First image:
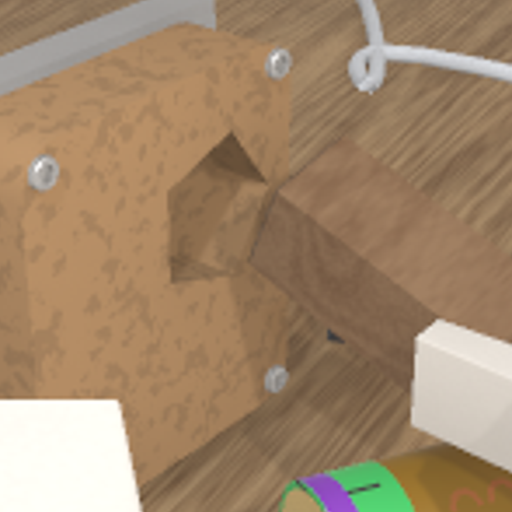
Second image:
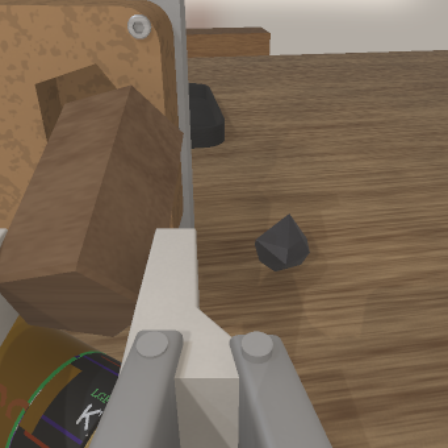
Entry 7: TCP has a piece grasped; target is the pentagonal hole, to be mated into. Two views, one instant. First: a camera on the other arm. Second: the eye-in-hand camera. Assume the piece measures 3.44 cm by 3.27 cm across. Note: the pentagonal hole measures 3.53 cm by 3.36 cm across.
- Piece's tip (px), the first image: (300, 201)
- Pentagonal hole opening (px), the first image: (215, 213)
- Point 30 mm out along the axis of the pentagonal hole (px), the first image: (326, 255)
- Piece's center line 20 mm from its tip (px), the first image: (370, 255)
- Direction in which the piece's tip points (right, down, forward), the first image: [-0.68, -0.59, 0.43]
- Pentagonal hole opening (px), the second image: (86, 118)
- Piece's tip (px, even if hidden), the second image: (124, 130)
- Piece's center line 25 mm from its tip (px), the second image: (106, 193)
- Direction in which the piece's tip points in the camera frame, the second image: [0.04, -0.76, 0.65]
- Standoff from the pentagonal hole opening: 11 mm
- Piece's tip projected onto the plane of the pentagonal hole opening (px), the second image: (133, 117)
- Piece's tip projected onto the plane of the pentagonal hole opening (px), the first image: (260, 187)
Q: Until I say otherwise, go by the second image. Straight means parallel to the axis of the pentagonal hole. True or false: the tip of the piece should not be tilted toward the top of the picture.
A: True
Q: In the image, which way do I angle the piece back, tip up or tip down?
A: Tip down
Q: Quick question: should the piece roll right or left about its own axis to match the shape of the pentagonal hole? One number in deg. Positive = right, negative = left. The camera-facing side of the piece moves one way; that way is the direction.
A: 0
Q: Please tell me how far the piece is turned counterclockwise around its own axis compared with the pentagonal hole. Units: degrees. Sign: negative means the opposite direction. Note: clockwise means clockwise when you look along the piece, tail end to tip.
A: 0
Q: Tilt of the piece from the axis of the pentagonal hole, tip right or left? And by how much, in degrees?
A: 1° left
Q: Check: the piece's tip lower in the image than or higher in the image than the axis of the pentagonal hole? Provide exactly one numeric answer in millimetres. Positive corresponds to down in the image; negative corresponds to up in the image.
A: 0
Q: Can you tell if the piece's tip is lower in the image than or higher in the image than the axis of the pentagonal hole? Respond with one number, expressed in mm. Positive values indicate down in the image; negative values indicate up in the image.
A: 0
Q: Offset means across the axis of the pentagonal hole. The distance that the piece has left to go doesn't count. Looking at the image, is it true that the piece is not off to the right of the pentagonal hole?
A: No
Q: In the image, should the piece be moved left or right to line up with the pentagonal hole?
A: Left
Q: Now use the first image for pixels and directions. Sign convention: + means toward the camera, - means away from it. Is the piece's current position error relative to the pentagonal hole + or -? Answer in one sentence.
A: The error is -.
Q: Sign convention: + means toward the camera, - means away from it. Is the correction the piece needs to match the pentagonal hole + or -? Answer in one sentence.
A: The correction is +.
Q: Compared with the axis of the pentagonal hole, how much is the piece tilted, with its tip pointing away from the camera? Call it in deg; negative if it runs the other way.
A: -13
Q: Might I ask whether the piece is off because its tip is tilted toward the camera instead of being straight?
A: Yes
